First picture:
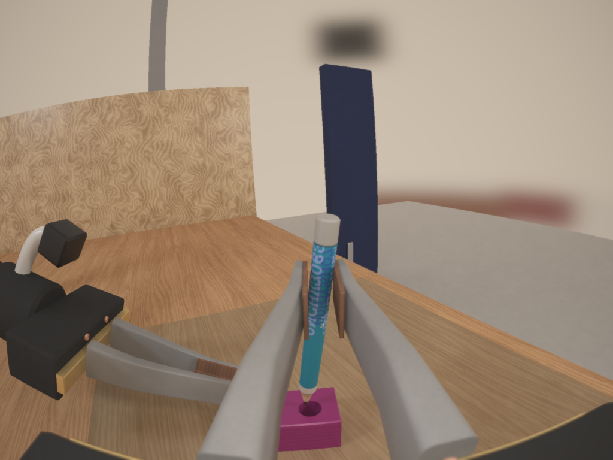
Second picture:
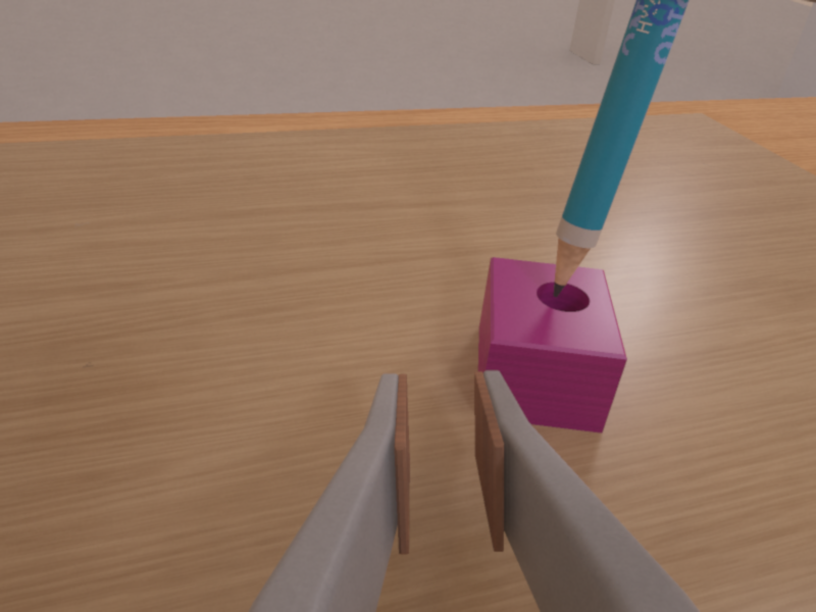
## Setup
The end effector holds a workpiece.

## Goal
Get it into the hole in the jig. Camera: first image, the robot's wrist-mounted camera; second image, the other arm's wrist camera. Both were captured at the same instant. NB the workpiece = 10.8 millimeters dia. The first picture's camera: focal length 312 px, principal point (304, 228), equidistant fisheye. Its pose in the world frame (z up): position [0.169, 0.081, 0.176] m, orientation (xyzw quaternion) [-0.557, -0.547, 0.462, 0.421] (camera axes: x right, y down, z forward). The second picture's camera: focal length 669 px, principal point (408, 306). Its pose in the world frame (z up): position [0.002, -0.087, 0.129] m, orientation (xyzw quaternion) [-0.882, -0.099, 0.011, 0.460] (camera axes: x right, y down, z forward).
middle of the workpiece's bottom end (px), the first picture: (305, 404)
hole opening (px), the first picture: (309, 408)
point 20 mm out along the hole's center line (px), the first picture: (308, 386)
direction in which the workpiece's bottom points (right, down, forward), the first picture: [-0.08, 0.94, 0.33]
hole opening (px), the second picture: (563, 296)
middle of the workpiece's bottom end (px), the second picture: (555, 296)
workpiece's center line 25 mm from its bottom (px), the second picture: (585, 211)
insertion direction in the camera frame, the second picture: [-0.07, 0.81, 0.58]
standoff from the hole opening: 0.002 m
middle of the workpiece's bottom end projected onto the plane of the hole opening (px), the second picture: (554, 300)
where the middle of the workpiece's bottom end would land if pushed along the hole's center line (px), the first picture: (305, 406)
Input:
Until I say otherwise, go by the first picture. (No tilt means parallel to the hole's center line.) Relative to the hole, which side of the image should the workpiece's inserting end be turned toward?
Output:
Right
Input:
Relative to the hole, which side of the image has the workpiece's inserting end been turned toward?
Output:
Left
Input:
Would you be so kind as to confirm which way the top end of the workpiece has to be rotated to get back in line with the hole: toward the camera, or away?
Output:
Away
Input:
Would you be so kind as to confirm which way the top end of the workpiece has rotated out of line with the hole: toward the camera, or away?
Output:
Toward
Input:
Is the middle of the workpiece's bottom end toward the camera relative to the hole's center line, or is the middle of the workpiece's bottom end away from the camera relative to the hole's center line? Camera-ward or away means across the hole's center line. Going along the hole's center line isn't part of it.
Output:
away
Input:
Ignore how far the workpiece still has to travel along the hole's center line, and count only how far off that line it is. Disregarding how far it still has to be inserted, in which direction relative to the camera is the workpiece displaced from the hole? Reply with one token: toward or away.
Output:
away
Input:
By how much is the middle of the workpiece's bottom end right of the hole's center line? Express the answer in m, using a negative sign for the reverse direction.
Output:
-0.003
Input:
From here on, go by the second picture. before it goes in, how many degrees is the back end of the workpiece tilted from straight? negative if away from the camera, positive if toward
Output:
-9°
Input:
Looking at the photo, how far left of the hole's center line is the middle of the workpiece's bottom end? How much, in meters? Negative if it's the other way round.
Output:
0.002
